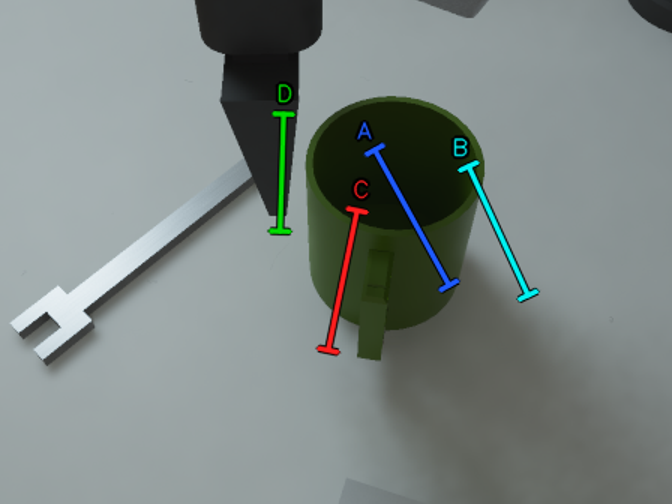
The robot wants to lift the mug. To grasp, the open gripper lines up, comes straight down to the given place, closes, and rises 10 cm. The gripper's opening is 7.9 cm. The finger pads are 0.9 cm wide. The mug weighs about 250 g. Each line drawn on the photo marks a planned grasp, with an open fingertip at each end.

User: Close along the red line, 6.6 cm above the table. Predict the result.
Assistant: It's held firmly, and lifts cleanly.
